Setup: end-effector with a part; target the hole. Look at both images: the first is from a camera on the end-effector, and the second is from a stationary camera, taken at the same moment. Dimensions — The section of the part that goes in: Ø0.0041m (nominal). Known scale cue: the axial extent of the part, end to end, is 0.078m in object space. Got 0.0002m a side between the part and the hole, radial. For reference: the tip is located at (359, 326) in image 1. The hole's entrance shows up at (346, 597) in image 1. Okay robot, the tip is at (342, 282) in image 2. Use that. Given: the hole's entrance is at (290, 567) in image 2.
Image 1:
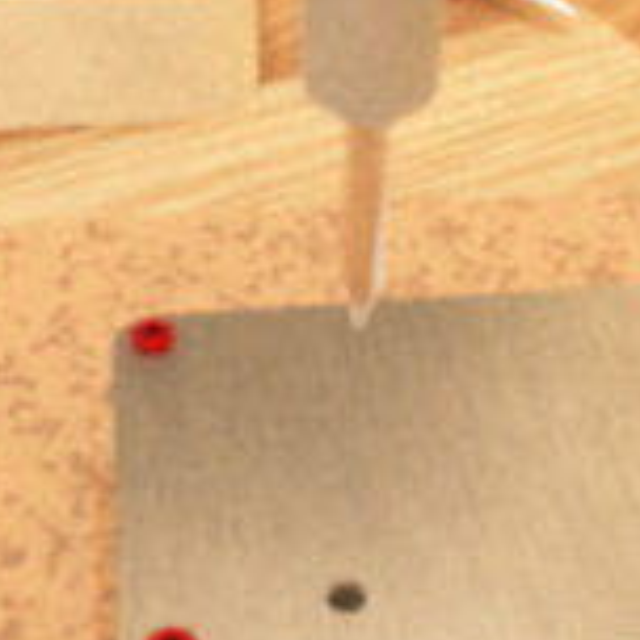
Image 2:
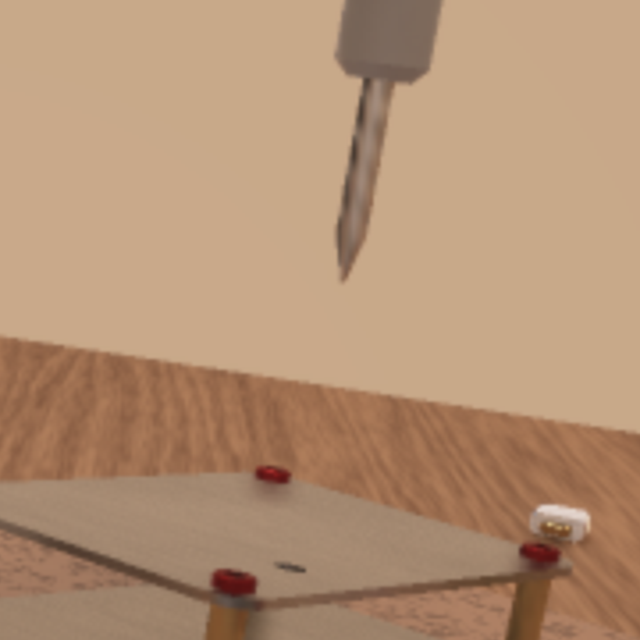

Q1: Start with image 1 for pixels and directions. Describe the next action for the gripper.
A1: It's lined up and straight, so guide it straight in.
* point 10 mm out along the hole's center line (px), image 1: (349, 534)
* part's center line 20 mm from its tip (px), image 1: (366, 159)
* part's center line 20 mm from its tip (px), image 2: (370, 129)
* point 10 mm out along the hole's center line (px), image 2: (303, 496)
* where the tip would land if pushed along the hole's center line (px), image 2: (290, 567)
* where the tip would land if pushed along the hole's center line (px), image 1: (347, 597)
